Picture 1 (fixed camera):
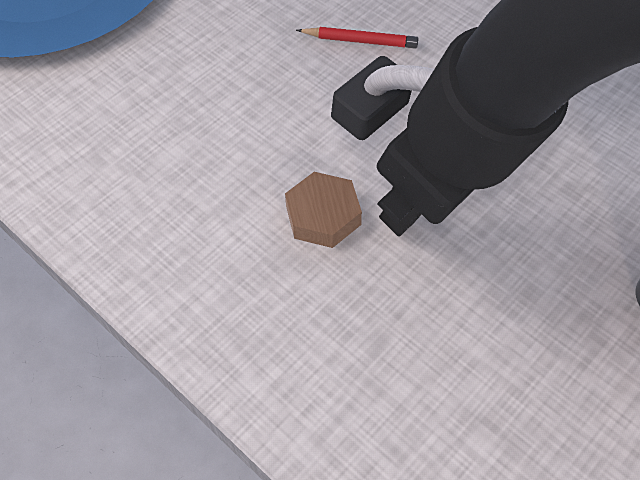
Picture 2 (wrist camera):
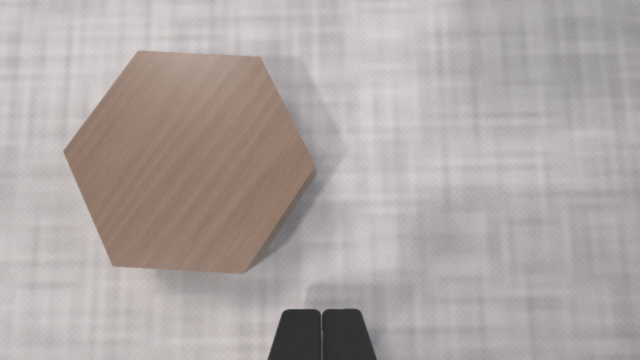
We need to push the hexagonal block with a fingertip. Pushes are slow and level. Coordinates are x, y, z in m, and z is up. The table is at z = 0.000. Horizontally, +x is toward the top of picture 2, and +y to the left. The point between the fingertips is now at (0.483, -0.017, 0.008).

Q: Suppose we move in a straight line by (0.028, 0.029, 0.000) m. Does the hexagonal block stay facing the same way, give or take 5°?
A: No

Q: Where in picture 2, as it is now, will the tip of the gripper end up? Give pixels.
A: (204, 230)
